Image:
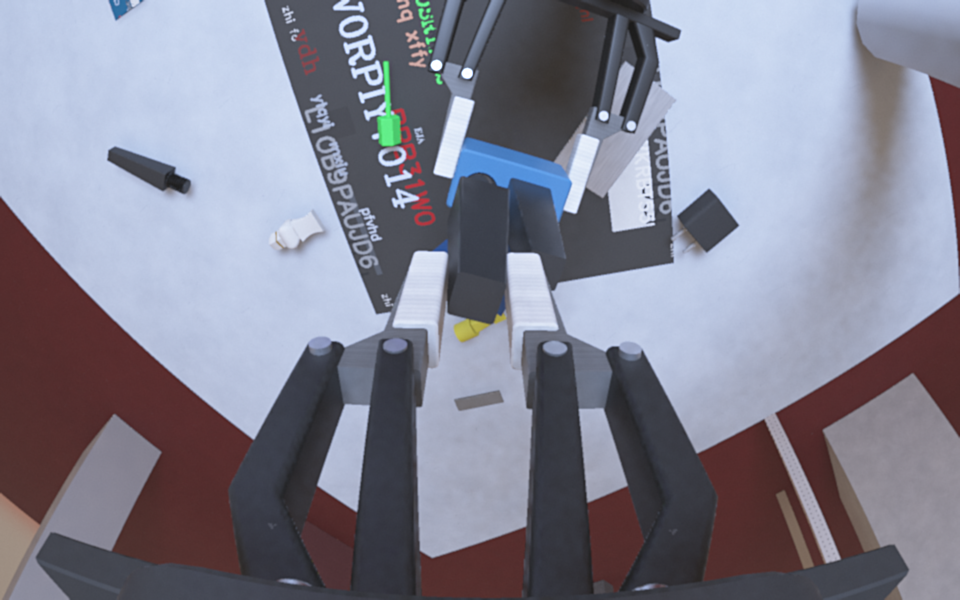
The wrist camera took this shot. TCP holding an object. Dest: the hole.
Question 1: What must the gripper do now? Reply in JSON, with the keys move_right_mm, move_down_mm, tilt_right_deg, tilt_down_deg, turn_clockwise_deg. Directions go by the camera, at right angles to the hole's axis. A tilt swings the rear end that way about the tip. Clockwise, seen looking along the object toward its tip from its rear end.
{"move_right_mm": 0.1, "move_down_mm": 4.5, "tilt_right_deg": 0, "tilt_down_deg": 0, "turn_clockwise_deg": 0}
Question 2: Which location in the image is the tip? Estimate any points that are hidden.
[478, 190]
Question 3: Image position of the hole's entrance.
[479, 189]
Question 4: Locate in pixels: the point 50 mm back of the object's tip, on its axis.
[477, 231]
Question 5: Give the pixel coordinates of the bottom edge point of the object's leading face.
[479, 206]
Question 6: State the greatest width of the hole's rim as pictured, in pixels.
37 px
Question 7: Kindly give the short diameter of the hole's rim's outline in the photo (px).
35 px
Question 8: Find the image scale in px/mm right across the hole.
2.2
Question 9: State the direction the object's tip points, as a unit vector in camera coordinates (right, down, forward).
[-0.01, -0.47, 0.88]
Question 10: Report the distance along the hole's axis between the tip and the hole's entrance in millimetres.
18 mm
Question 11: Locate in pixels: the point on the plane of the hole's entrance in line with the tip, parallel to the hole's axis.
[479, 180]
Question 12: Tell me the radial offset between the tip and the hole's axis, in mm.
5 mm
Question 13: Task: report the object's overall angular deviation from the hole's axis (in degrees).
0°
